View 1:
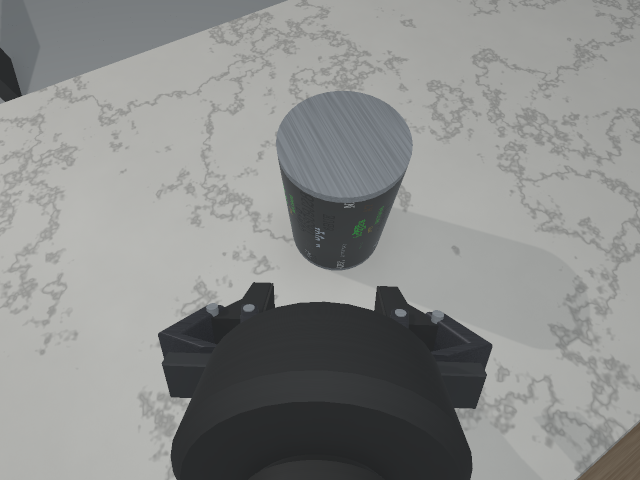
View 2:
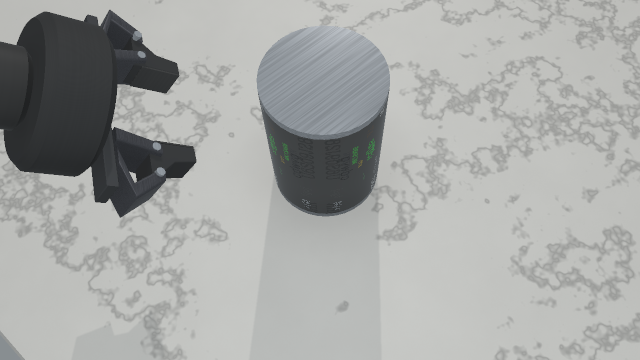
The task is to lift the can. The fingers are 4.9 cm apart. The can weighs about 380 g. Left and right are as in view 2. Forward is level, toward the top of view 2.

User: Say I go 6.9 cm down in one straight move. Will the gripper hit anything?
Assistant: No.
